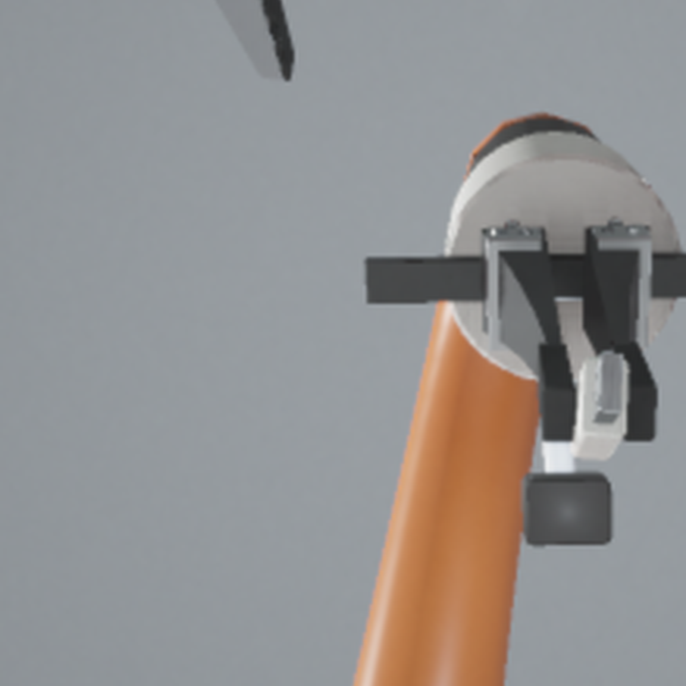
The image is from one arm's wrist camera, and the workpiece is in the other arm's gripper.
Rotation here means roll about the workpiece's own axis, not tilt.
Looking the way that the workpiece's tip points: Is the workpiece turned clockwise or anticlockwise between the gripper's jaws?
Anticlockwise
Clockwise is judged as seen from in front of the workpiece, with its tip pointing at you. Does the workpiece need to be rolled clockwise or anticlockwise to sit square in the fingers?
Anticlockwise
